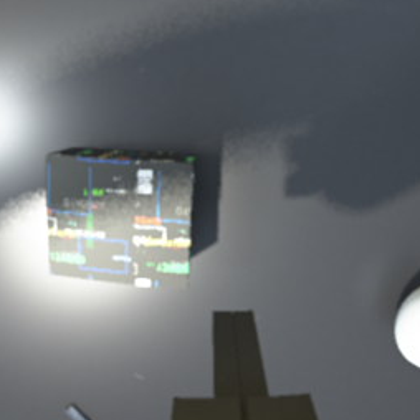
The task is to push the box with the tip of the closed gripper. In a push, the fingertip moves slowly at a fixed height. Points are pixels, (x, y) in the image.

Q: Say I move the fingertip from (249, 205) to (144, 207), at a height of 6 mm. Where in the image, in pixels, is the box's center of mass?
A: (123, 213)

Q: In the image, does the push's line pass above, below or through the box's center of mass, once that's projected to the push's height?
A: Through it

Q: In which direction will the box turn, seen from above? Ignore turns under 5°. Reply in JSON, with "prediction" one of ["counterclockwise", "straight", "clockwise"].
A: {"prediction": "straight"}
